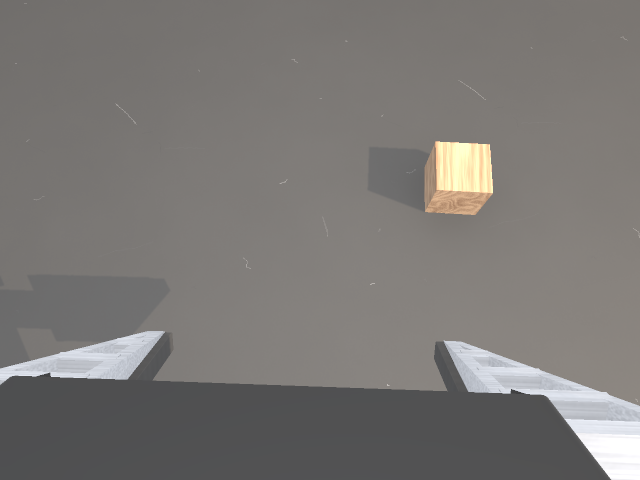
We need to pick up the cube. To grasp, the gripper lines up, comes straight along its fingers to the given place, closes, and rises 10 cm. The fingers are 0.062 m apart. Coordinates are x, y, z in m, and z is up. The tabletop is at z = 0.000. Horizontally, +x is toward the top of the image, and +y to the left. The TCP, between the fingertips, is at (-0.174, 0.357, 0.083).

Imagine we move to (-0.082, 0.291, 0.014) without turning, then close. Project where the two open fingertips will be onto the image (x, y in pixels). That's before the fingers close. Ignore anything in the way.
(388, 153) and (526, 156)

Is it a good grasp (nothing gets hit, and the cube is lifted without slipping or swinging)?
Yes.

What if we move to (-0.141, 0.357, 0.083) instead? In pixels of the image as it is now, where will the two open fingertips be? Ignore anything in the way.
(187, 212) and (422, 219)

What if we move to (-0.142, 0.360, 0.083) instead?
(177, 216) and (413, 223)
